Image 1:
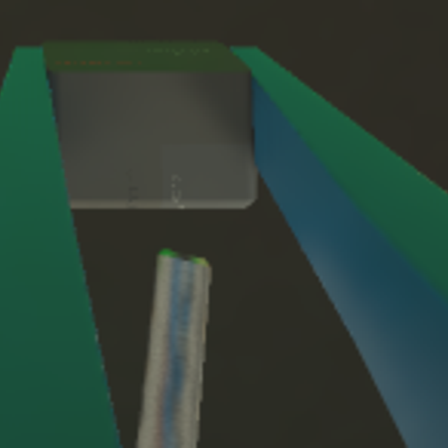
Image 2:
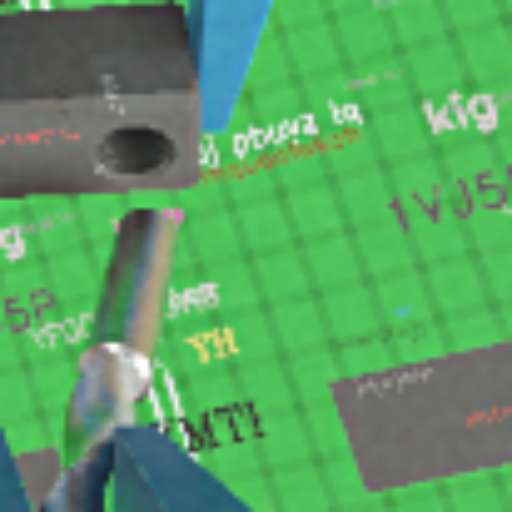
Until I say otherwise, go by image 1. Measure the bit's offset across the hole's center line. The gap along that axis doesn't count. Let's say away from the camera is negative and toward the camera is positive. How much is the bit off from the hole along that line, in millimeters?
-3.2 mm

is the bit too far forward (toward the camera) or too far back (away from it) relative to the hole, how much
too far back, 3.2 mm

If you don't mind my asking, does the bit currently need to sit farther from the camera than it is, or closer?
closer

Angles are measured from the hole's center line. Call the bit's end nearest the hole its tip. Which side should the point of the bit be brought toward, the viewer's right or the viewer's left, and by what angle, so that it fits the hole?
The viewer's left, 7.8°

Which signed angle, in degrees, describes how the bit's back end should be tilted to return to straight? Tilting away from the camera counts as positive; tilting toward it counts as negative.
+24.3°
